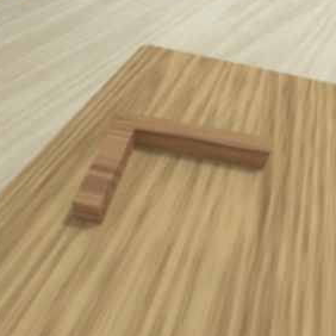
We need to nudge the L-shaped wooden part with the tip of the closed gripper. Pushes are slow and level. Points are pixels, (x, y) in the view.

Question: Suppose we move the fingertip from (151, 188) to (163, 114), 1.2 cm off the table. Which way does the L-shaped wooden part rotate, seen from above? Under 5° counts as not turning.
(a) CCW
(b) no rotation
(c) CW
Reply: b

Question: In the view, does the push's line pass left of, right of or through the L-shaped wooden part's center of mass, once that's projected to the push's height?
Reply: Through it

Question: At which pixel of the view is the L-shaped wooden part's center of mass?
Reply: (158, 151)
